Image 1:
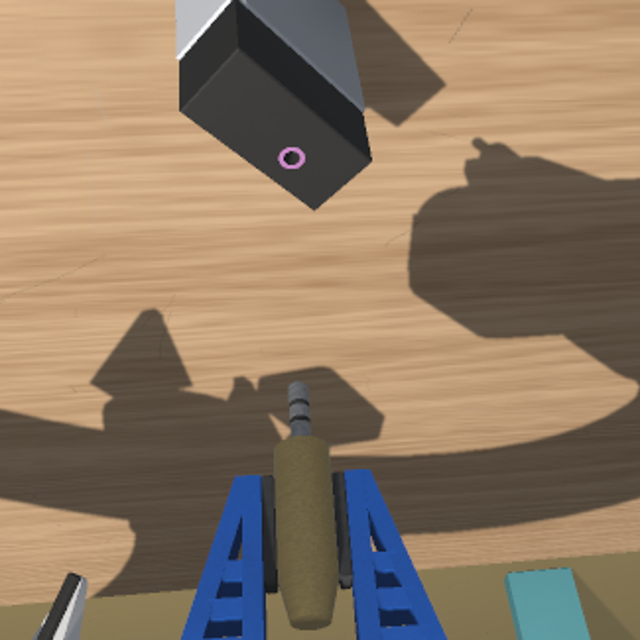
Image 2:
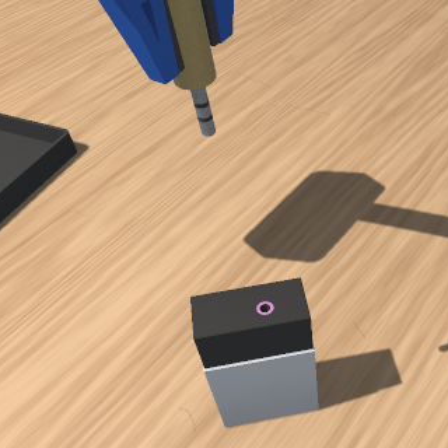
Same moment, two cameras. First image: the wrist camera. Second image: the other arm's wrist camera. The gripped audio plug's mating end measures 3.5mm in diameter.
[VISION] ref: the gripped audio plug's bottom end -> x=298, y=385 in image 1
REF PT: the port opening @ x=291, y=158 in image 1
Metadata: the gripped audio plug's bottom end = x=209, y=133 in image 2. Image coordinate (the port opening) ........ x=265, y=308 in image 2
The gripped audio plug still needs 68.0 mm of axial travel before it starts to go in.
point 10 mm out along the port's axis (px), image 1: x=295, y=187
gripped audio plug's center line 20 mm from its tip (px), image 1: x=303, y=481
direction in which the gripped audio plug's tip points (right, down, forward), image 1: [-0.08, -0.85, 0.52]
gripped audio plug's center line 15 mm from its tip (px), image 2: x=194, y=73
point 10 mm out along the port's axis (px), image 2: x=261, y=289
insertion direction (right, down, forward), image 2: [0.05, 0.59, 0.81]
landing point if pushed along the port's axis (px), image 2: x=247, y=310
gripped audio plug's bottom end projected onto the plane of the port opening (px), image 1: x=273, y=141
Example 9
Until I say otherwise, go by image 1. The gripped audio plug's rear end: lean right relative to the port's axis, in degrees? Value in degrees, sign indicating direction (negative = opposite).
-2
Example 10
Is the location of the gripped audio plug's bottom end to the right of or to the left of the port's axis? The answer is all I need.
left
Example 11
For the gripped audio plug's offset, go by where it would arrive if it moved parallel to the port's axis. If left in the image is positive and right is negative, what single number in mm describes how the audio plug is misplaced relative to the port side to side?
+3.6 mm
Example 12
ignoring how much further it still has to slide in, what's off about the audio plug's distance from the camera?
it's too close
